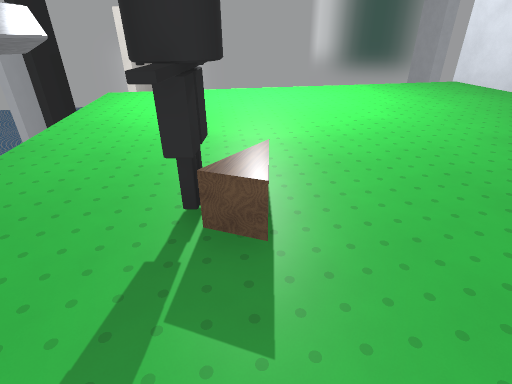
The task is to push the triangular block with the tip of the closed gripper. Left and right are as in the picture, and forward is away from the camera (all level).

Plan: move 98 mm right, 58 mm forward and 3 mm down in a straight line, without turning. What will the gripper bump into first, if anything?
The triangular block
